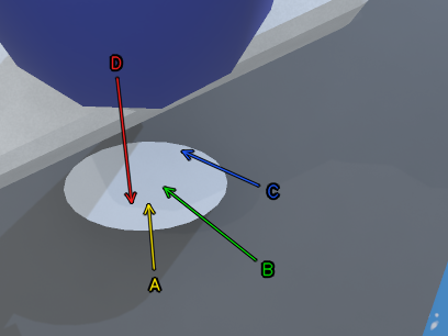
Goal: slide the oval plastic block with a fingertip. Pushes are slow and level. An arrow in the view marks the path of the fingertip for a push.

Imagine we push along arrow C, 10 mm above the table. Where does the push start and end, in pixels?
From (258, 185) to (183, 151)

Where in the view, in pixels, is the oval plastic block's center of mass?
(147, 187)

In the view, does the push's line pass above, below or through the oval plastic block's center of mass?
Above it

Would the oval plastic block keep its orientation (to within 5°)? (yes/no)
no
